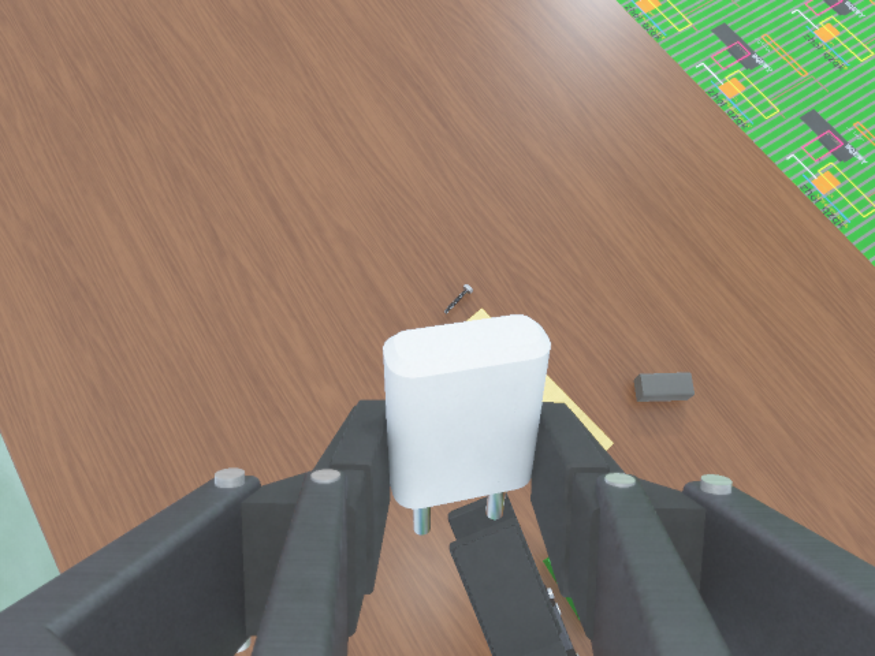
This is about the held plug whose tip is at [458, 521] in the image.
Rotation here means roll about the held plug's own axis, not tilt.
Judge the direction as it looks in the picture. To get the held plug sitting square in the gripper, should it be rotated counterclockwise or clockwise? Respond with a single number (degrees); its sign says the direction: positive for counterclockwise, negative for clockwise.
-15
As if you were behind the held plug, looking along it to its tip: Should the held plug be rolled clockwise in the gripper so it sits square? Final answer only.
yes
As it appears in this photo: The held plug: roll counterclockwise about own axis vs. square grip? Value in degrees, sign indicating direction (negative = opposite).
15
